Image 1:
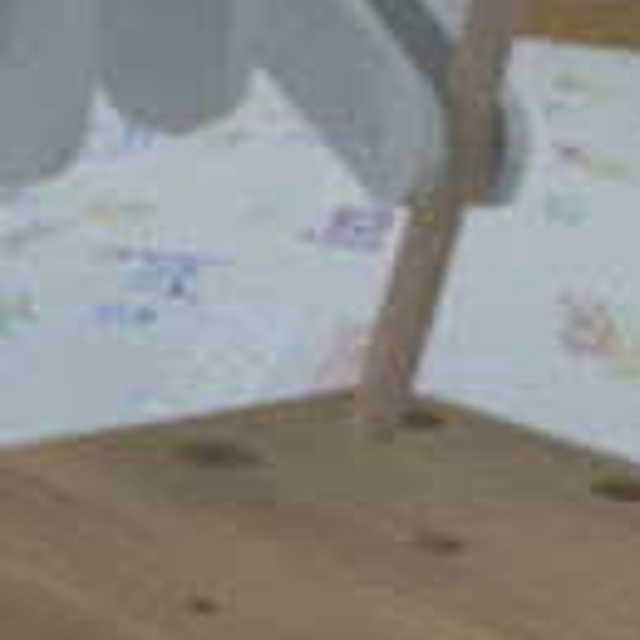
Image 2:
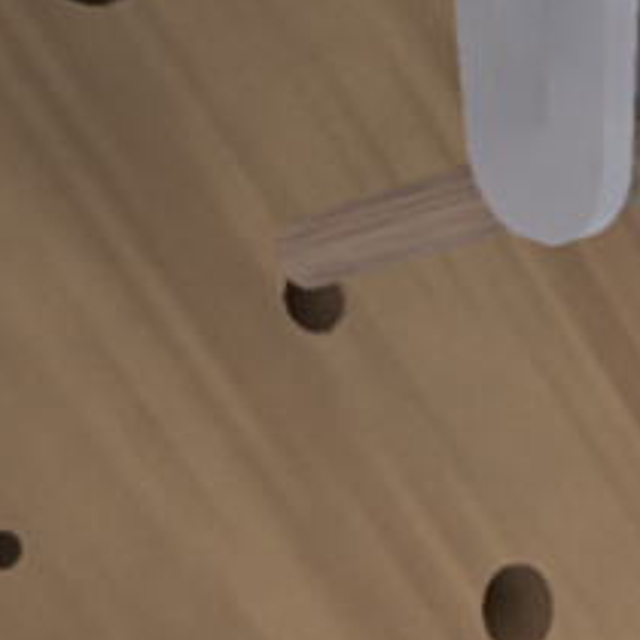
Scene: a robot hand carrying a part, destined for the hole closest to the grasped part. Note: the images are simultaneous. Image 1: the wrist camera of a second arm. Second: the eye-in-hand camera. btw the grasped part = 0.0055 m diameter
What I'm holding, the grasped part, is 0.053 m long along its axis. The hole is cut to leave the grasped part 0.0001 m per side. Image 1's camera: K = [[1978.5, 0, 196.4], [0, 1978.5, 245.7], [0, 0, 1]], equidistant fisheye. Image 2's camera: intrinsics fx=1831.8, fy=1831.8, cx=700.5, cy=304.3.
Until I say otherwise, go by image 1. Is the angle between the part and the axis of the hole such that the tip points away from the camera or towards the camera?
towards

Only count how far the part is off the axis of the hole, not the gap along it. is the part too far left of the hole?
yes

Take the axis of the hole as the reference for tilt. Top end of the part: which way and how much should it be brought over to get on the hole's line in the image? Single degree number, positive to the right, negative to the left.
-10°

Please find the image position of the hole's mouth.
(438, 543)

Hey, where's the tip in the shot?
(370, 435)

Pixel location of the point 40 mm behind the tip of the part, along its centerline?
(483, 50)

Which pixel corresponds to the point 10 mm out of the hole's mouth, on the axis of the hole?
(451, 450)

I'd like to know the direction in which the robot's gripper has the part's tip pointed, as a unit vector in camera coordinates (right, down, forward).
[-0.27, 0.96, 0.11]

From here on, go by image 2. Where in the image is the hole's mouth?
(316, 298)

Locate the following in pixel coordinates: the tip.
(300, 253)

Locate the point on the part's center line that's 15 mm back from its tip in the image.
(446, 210)

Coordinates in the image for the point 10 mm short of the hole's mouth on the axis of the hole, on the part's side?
(385, 279)

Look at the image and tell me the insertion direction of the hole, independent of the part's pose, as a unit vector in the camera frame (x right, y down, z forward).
[-0.69, 0.14, 0.71]

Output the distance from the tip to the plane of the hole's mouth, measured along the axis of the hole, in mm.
10.8 mm

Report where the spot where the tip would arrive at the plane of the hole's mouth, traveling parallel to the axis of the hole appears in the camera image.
(228, 275)

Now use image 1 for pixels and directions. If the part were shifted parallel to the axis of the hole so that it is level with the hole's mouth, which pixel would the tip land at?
(358, 535)

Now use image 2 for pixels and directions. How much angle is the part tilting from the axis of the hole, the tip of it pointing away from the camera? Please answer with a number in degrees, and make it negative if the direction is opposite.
-12

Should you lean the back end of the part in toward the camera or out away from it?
toward
